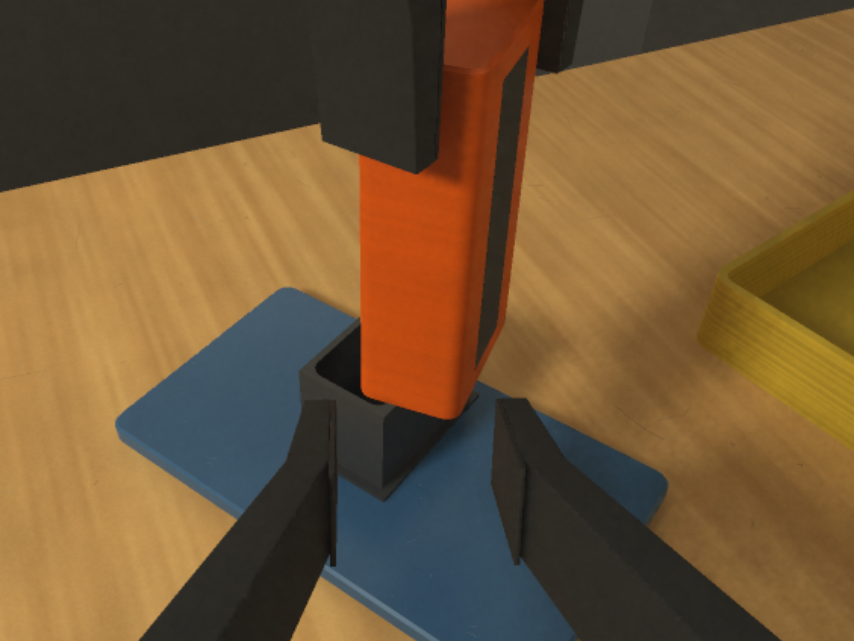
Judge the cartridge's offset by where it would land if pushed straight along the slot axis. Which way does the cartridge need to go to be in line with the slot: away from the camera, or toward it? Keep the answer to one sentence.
It needs to go away from the camera.
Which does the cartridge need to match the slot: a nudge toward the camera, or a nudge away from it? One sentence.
It needs a nudge away from the camera.
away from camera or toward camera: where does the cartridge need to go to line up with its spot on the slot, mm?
away from camera, 23.1 mm
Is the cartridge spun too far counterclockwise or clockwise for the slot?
Counterclockwise
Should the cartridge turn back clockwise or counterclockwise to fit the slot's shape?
clockwise
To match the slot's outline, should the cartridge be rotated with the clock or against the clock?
with
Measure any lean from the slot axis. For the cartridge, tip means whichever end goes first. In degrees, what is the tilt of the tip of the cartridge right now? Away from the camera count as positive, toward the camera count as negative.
-3°
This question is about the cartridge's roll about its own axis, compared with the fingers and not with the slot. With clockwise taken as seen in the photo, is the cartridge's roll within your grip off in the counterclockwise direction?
Yes
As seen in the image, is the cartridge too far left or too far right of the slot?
Too far right
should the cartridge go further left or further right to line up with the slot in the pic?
further left
